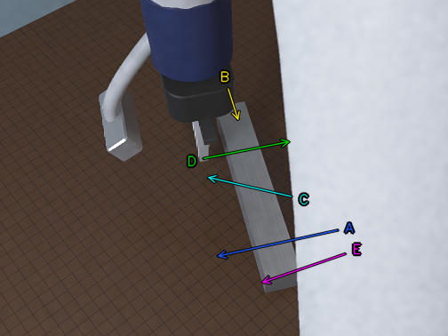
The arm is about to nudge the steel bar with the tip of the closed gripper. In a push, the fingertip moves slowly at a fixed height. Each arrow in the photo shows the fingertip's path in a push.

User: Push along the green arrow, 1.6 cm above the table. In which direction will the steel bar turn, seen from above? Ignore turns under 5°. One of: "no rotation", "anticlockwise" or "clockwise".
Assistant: clockwise
